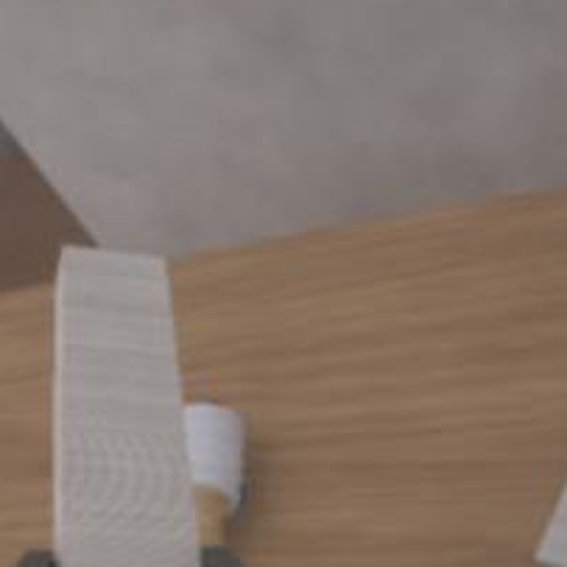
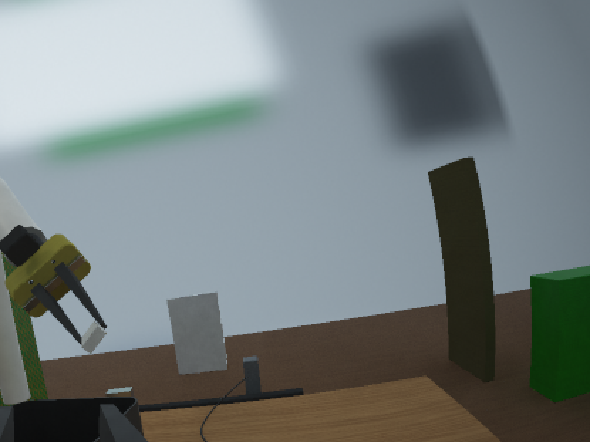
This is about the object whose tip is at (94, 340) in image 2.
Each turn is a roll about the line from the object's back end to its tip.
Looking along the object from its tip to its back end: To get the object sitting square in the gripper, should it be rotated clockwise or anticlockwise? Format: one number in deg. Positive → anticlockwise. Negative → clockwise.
-12
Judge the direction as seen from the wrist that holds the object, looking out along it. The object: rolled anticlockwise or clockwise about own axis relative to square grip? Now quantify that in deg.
12° clockwise
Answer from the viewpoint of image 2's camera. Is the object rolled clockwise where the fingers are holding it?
No
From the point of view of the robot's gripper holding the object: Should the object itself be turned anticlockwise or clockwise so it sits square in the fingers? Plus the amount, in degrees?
12° anticlockwise
